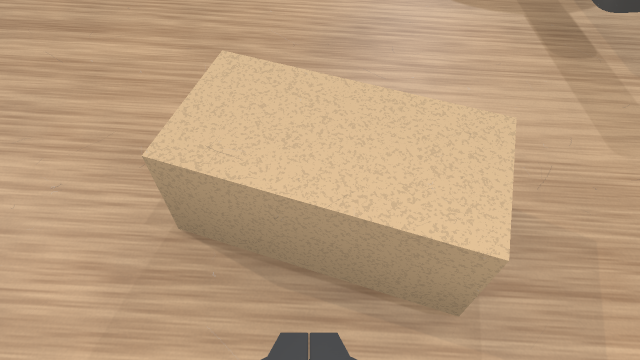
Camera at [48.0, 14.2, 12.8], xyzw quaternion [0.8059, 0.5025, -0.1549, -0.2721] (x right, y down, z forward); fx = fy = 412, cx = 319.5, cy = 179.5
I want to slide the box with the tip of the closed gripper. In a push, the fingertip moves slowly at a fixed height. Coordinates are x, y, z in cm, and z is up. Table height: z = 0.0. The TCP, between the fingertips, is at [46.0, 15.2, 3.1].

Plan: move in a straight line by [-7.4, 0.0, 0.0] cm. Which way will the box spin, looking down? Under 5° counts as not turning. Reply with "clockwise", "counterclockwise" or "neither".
clockwise

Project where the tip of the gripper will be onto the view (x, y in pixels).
[208, 136]

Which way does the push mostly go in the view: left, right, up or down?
up

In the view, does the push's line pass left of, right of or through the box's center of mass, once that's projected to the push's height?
Left of it
